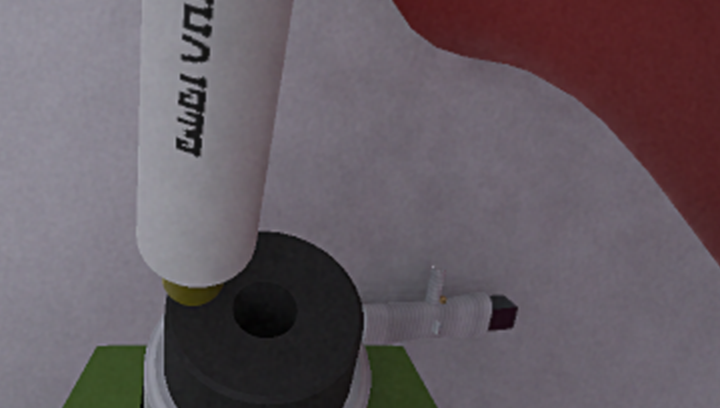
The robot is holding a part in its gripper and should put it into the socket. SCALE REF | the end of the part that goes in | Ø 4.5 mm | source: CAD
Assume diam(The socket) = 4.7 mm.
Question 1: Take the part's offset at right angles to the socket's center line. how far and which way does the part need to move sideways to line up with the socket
5 mm right
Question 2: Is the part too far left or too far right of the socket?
left
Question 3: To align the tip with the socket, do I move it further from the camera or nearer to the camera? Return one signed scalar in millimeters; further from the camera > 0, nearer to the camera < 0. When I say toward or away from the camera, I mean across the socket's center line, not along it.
-1
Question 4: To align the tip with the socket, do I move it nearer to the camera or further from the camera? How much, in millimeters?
1 mm nearer
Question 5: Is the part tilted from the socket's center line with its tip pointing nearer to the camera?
No
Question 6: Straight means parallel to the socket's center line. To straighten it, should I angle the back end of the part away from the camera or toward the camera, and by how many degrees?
Away from the camera, 2 degrees
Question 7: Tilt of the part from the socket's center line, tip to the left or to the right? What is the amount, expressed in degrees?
1° left
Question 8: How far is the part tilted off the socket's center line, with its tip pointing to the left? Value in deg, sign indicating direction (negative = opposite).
1
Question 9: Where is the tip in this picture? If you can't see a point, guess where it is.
(192, 283)
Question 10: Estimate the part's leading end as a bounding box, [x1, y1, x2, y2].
[166, 261, 218, 306]
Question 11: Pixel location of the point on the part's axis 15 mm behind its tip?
(203, 158)
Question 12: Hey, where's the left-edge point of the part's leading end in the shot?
(166, 280)
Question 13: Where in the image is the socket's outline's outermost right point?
(297, 312)
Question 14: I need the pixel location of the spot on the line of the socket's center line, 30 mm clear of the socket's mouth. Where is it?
(302, 7)
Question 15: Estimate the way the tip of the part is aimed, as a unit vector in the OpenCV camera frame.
[-0.08, 0.68, 0.73]
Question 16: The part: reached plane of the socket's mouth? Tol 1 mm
Yes
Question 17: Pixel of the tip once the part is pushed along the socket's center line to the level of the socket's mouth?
(192, 287)
